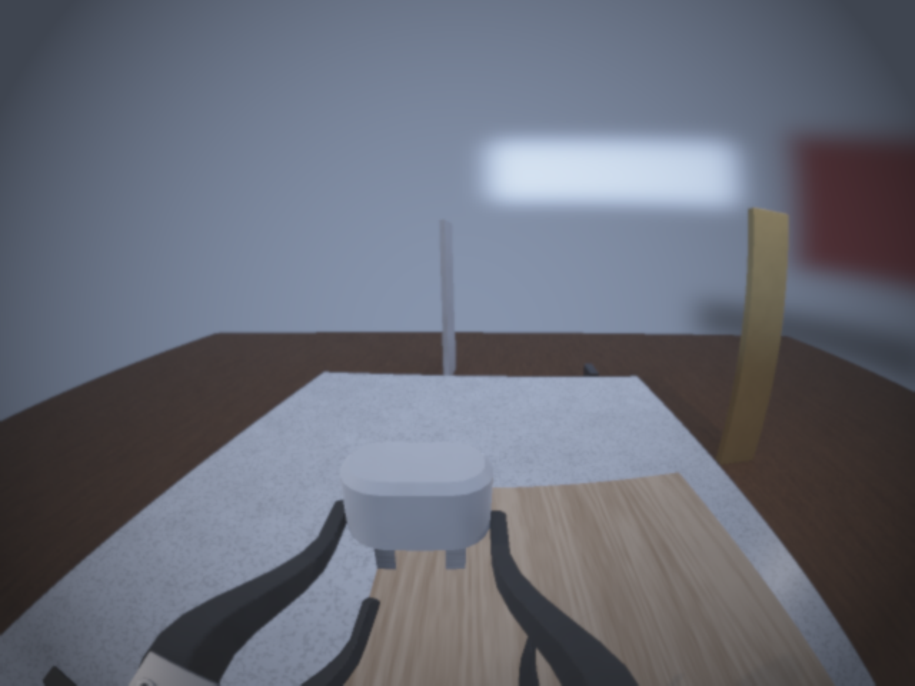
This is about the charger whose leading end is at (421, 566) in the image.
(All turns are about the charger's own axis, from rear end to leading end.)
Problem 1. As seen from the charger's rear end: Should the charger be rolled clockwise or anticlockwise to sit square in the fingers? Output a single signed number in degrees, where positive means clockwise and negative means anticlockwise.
6

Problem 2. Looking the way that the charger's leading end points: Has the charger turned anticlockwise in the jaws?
Yes

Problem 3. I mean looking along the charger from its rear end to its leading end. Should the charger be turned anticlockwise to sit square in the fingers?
No

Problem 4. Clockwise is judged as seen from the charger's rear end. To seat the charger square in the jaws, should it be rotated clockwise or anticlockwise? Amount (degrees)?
Clockwise, 6°
